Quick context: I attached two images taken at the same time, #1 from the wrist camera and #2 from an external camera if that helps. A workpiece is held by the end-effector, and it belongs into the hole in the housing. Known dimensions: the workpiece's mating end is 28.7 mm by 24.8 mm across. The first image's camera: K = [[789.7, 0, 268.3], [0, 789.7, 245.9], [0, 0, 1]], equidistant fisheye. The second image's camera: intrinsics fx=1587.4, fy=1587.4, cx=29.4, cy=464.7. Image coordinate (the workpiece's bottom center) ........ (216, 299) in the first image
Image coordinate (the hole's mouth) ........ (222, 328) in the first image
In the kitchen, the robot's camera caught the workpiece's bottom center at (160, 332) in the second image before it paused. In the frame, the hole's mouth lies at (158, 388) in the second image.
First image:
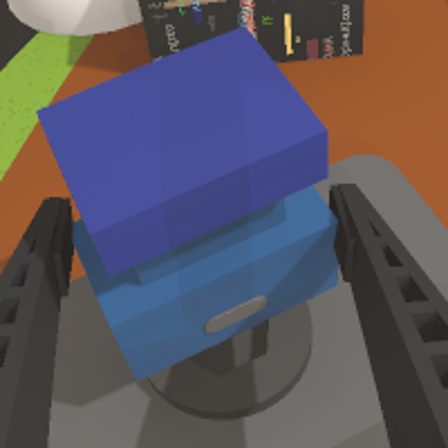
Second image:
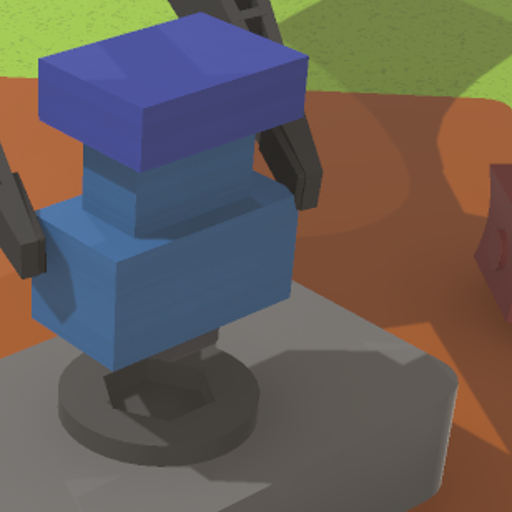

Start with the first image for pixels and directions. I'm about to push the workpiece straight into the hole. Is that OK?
Yes. It's lined up and straight, so slide it straight in.
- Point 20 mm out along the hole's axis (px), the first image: (214, 292)
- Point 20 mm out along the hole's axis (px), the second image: (161, 318)
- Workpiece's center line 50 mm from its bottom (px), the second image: (170, 138)
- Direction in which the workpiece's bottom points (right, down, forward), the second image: [0.01, 0.82, 0.58]
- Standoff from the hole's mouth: 16.0 mm
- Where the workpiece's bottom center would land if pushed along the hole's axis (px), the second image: (158, 388)
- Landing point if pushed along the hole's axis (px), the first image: (223, 328)
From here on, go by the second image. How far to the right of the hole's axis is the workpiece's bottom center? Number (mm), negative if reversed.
-0.1
